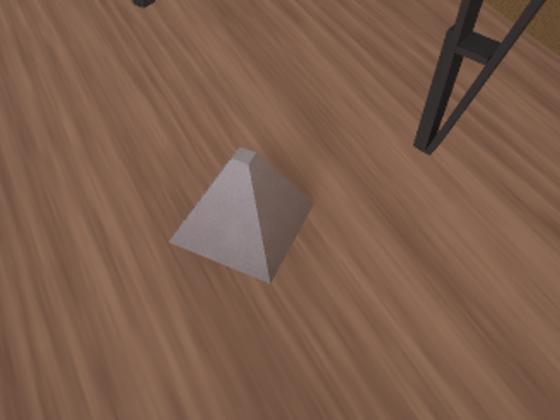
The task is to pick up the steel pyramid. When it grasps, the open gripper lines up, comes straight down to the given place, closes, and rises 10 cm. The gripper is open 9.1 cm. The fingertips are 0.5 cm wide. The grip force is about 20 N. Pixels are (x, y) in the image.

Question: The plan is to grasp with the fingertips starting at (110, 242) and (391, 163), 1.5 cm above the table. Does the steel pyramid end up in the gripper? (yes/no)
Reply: no
